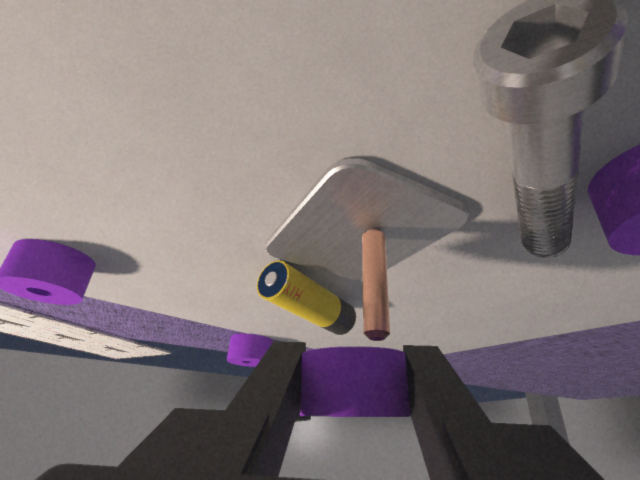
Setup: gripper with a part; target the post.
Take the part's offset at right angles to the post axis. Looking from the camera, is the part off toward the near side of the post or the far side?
Far side

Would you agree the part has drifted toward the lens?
No

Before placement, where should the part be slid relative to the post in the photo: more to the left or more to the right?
It should be slid more to the right.

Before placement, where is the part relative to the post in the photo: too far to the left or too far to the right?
It's too far to the left.

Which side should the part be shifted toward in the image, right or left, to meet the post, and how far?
Right, 8.7 mm

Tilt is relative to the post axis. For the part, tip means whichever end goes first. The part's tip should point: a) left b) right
b

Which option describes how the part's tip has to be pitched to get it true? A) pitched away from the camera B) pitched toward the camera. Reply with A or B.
A

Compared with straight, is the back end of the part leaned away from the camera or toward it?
Away from the camera
